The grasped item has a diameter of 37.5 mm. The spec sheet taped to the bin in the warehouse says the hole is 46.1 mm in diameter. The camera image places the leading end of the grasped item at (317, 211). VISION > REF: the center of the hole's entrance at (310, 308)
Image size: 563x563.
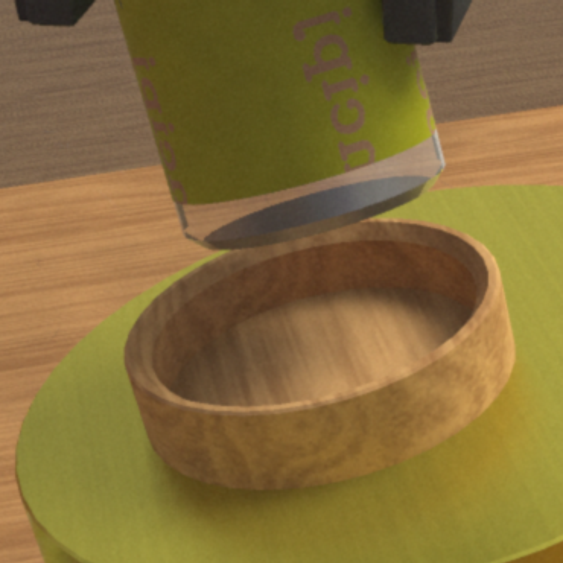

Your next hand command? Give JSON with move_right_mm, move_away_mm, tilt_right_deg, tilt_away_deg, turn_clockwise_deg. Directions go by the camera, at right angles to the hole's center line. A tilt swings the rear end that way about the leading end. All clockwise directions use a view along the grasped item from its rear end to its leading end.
{"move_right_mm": -4.3, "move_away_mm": -8.0, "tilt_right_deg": 1, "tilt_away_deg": -15, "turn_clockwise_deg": 0}
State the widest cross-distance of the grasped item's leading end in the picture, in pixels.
240
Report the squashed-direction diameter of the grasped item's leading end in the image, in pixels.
41
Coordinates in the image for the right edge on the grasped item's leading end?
(433, 180)
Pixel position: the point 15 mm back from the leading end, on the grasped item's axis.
(288, 106)
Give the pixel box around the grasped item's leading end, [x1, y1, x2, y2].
[201, 175, 434, 250]
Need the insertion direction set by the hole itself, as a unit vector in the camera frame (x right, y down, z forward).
[0.20, 0.83, 0.53]
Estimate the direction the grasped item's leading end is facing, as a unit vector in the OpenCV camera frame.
[0.25, 0.92, 0.29]
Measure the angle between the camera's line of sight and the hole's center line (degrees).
63.0
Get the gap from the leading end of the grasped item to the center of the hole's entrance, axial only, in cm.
1.0
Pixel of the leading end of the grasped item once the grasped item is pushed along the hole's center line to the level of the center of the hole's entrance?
(333, 275)
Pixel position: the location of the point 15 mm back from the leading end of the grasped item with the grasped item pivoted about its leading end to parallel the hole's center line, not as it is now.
(292, 113)
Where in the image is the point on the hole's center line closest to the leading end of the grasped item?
(293, 243)
